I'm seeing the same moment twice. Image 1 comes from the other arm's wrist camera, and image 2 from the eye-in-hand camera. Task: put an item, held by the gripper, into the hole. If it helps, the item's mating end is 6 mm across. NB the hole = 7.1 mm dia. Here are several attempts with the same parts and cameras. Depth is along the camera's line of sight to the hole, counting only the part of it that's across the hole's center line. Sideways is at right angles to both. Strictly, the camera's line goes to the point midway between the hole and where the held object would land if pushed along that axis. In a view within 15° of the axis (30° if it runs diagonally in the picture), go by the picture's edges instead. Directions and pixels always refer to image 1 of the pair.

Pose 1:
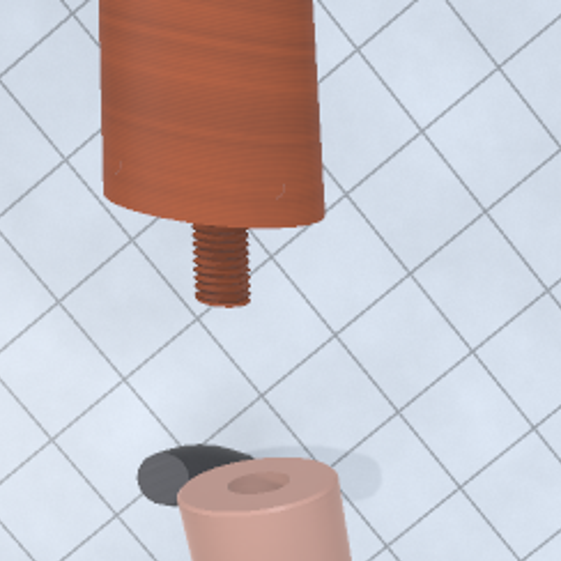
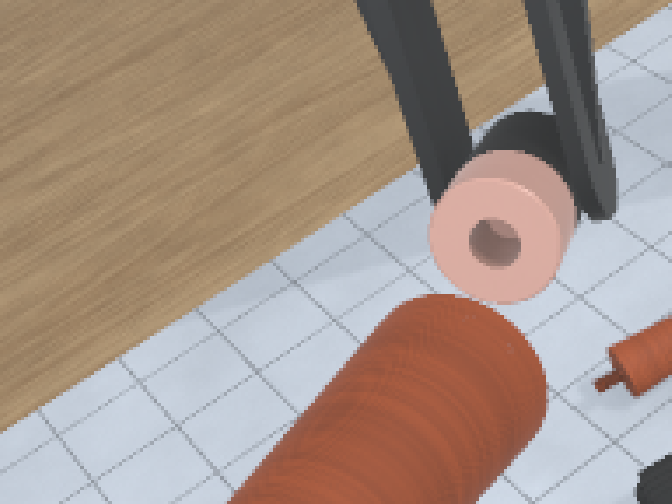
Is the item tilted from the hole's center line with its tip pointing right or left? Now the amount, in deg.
Left, 8 degrees
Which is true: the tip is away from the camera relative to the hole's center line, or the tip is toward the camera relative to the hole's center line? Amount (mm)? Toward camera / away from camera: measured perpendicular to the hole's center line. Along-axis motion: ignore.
Away, 5.9 mm

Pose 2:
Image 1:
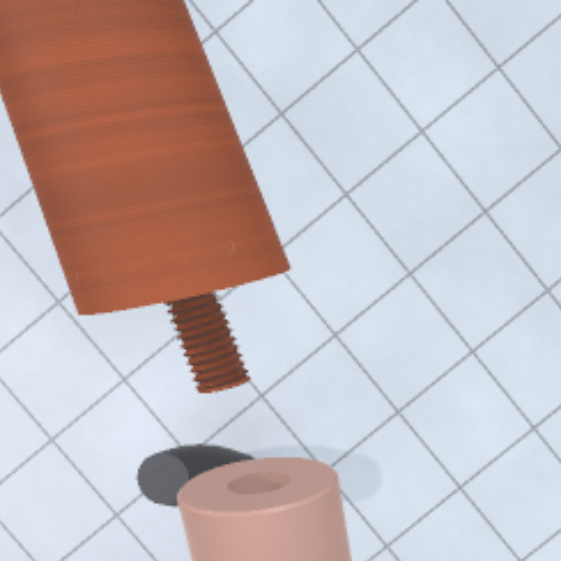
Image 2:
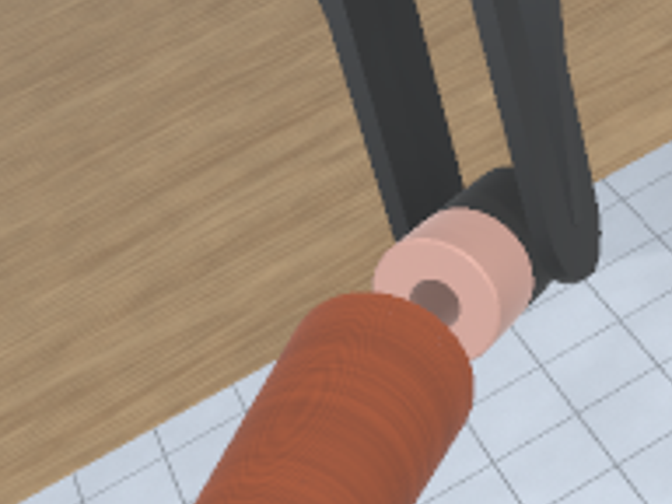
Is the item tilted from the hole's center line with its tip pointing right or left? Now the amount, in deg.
Right, 8 degrees
